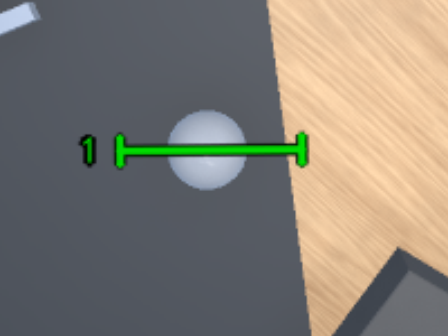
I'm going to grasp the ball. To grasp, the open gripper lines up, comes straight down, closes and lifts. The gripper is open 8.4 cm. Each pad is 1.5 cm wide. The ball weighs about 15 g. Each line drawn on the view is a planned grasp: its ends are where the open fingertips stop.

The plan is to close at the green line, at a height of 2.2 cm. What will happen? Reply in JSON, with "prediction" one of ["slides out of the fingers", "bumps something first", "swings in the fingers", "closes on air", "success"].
{"prediction": "success"}
